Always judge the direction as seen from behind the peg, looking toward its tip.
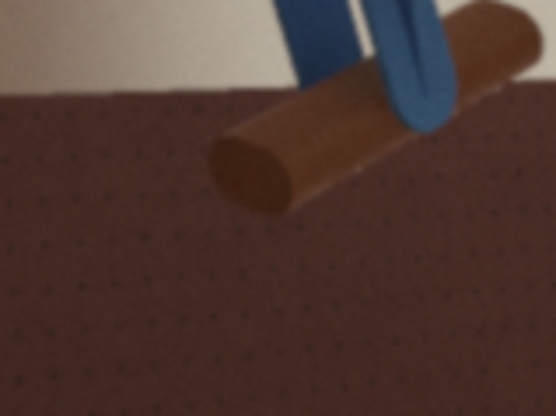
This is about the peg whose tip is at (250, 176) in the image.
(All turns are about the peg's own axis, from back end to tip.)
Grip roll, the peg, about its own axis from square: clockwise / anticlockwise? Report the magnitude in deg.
22.2 degrees anticlockwise
